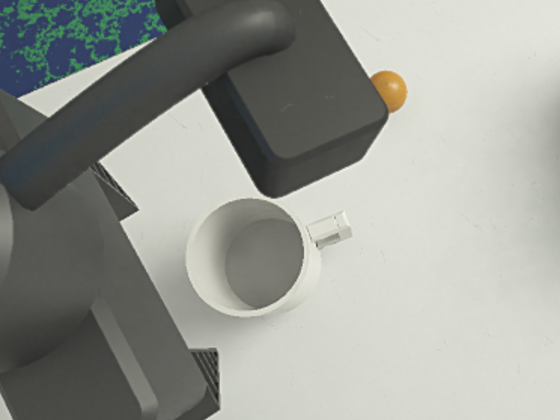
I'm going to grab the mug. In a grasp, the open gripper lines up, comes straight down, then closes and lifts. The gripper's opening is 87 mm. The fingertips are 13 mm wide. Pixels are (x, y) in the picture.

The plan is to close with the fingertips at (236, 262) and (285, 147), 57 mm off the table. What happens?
It's held firmly, and lifts cleanly.
